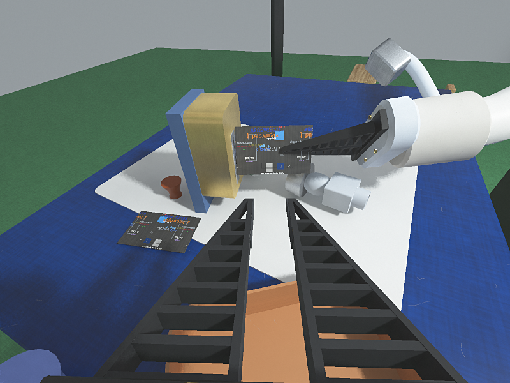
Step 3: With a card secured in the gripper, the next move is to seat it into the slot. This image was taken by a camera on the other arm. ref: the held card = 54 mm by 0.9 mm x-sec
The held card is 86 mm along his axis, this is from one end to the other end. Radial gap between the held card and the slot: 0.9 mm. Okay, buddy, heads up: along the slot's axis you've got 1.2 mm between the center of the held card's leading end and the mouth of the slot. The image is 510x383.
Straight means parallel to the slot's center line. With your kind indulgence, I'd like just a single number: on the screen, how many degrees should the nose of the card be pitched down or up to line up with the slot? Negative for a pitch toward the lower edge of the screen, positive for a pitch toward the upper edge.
+4.2°
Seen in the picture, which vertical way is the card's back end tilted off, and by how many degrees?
Up, 4.2°
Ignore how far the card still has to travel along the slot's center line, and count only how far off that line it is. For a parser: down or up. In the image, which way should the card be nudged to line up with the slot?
down
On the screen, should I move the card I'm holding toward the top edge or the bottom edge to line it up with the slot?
bottom
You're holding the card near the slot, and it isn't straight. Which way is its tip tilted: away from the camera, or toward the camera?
toward
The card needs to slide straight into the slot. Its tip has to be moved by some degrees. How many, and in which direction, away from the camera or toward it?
11.1 degrees, away from the camera.
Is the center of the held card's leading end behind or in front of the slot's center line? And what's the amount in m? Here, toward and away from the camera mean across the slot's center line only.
Hard to tell from this view: probably between 0.013 m in front and 0.006 m behind. A closer look or another angle would help.
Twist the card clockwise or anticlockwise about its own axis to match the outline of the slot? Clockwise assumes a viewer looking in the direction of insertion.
anticlockwise
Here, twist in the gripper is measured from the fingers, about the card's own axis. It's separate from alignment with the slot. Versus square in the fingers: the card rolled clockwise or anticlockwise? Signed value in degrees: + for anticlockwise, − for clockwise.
25.4
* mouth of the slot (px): (235, 158)
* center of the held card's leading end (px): (235, 151)
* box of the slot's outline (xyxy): [232, 136, 238, 178]
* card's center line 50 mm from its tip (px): (280, 150)
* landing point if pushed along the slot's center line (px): (234, 151)
